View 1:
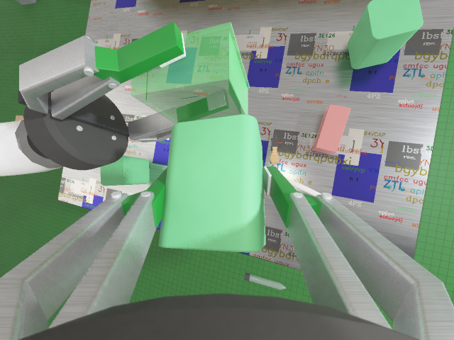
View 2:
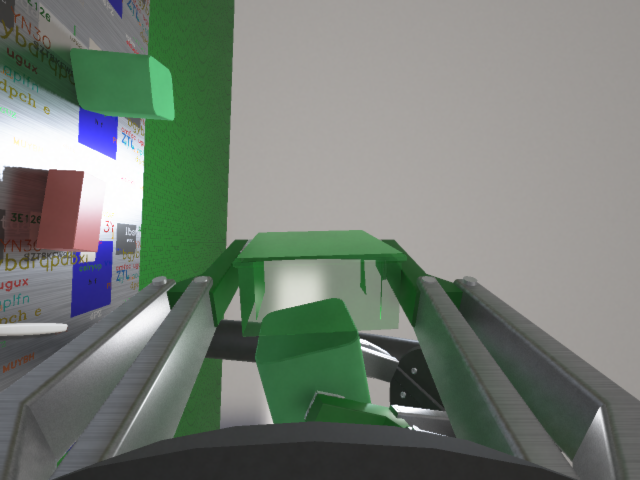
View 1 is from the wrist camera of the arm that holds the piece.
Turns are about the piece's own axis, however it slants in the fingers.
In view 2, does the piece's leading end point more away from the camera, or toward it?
toward

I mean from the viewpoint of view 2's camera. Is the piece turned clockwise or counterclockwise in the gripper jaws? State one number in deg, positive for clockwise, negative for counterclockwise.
15.7

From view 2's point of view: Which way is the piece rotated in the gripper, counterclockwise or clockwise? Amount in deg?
15.7° clockwise

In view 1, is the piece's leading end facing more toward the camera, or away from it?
away

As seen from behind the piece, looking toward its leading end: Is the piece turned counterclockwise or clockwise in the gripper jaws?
counterclockwise
